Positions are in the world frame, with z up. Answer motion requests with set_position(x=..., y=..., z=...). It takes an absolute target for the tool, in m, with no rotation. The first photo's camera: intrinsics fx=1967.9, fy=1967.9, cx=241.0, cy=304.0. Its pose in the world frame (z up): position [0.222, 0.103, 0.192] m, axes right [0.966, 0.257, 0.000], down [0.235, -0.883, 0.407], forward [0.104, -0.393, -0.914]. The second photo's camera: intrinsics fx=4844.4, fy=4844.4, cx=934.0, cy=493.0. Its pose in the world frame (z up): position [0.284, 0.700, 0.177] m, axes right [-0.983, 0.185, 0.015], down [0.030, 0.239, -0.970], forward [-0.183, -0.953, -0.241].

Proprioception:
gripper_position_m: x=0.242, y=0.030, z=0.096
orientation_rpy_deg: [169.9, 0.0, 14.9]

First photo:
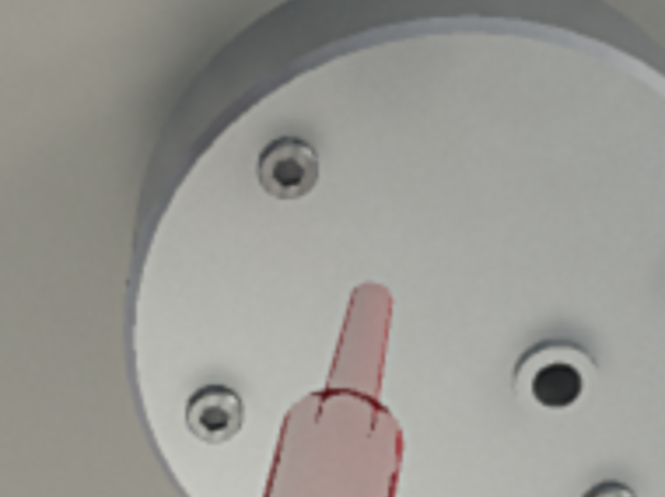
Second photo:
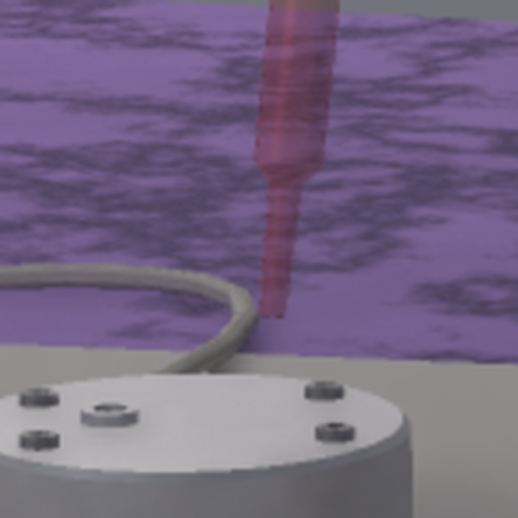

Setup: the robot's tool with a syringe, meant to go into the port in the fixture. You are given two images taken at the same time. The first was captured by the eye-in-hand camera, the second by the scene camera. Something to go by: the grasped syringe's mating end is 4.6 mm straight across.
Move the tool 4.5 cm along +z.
set_position(x=0.242, y=0.030, z=0.141)
